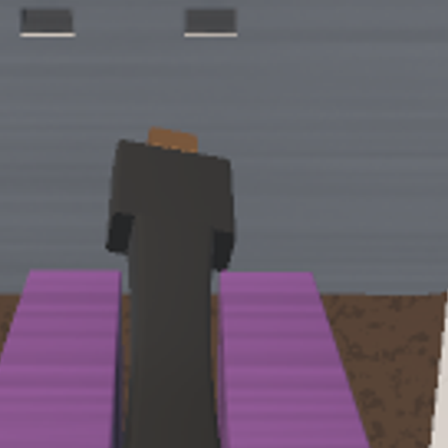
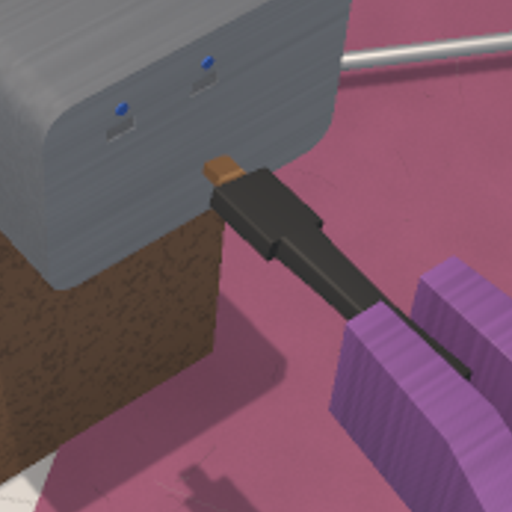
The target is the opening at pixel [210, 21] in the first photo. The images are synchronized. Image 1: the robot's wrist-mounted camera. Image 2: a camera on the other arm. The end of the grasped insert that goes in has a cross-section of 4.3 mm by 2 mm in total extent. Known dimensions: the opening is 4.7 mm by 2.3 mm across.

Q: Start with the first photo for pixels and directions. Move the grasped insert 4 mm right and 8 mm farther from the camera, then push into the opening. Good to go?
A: No. That move goes the wrong way. Turn the grasped insert 11° counterclockwise, as seen from its back end. Move the grasped insert 4 mm right and 8 mm closer to the camera. Then guide it straight in.
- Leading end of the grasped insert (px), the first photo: (171, 139)
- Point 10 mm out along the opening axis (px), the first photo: (213, 66)
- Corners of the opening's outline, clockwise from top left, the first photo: (185, 9), (236, 9), (235, 33), (185, 33)
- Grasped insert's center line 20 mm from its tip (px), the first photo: (170, 252)
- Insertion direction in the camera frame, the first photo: [0.02, -0.52, 0.86]
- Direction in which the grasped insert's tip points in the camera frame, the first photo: [0.02, -0.52, 0.86]
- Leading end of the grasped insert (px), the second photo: (213, 163)
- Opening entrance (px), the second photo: (205, 83)
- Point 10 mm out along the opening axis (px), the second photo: (249, 123)
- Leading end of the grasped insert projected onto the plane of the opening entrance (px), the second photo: (183, 134)
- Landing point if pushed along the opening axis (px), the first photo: (171, 105)
